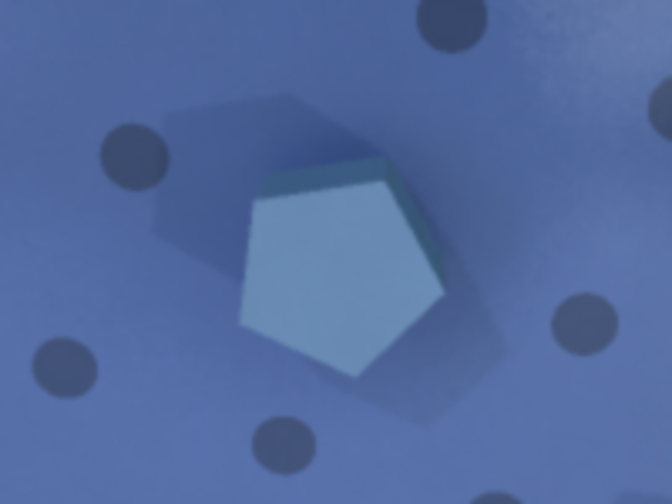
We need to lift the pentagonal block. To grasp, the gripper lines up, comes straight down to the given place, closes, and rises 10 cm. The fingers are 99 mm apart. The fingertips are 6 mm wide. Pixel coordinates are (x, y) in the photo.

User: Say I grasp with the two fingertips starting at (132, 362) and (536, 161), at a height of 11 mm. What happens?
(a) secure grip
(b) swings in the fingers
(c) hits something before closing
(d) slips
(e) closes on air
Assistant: a
